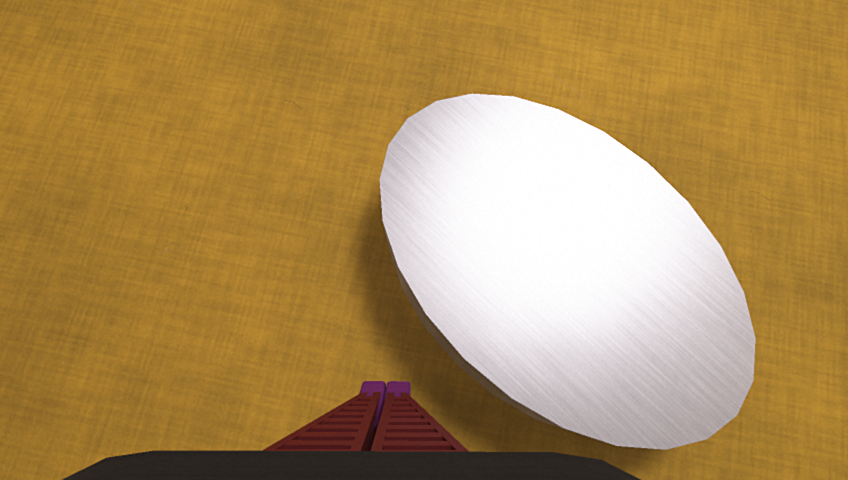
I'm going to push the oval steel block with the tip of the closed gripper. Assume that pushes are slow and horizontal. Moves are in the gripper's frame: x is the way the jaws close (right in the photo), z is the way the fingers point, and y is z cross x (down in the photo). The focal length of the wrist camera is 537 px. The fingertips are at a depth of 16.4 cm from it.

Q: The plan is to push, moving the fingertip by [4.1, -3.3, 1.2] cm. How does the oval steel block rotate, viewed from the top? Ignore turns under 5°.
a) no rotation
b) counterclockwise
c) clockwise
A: a
